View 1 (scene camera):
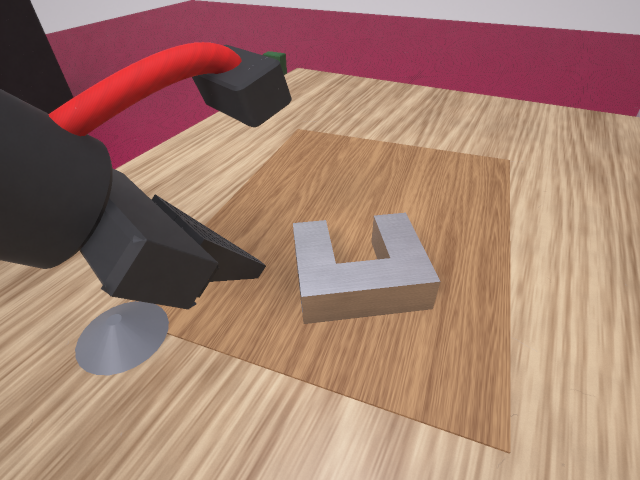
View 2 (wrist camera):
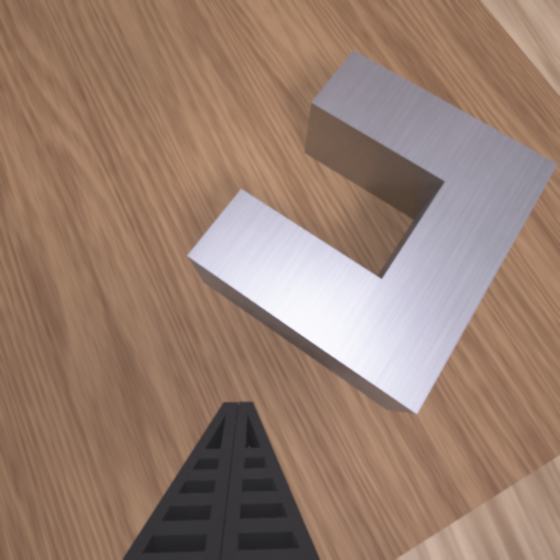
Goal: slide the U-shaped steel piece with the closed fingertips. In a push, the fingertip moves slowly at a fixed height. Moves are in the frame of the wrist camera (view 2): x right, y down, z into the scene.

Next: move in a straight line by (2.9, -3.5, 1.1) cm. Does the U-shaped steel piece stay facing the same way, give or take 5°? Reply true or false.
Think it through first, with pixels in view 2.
The push goes from (239, 416) to (328, 301).
In view 2, it goes mostly up.
The center of mass is at (382, 234). Projected to the push's height, it's at (386, 228).
The push's line passes through the center of mass.
Pushing up, through the center of mass, slides it with almost no turn.
Answer: true

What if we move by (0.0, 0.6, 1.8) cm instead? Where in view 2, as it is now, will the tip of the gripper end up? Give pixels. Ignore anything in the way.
(244, 417)
